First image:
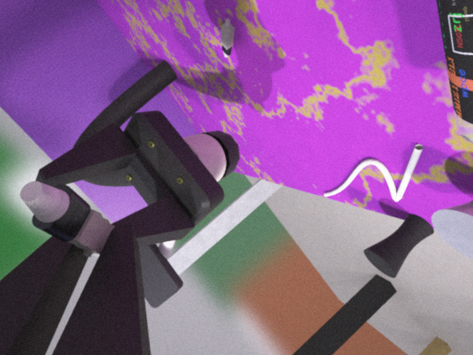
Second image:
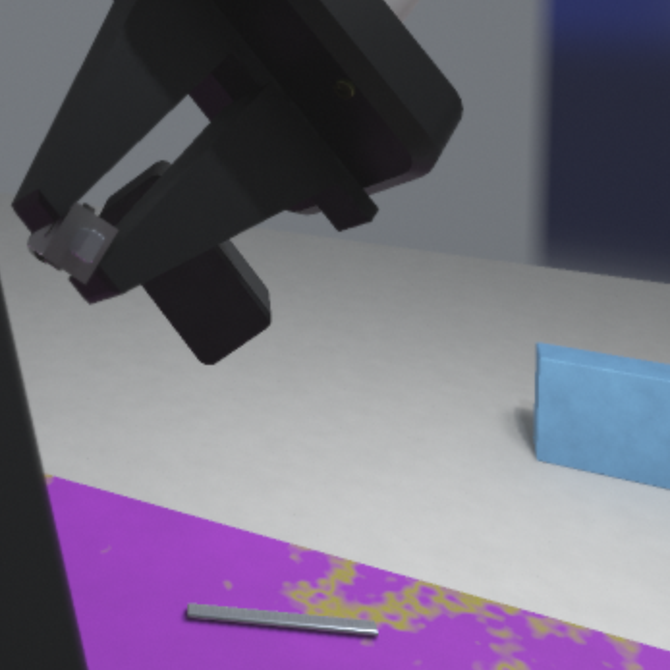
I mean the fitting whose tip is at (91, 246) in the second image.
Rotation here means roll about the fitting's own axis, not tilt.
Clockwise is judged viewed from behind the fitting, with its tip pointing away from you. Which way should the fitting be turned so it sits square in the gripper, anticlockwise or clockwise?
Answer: anticlockwise
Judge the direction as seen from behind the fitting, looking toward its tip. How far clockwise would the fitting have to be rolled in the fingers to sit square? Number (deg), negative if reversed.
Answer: -17
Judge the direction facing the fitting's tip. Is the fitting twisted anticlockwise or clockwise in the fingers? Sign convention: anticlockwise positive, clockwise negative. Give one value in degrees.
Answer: 17
